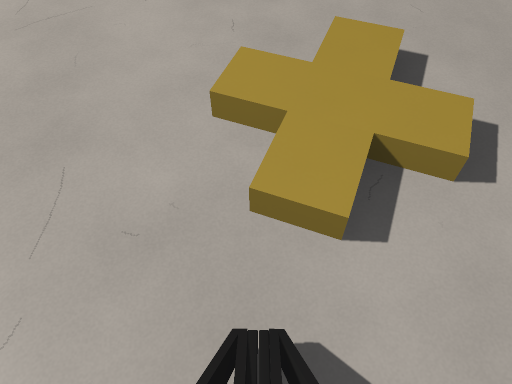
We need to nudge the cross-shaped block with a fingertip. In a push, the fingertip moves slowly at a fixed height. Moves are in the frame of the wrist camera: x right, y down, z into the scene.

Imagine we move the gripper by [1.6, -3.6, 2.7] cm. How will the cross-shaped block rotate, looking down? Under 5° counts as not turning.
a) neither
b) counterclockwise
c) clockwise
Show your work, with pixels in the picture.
The push goes from [258, 341] to [315, 173].
In the picture, it goes mostly up.
The center of mass is at [337, 107].
The push's line passes through the center of mass.
Pushing up, through the center of mass, slides it with almost no turn.
Answer: a
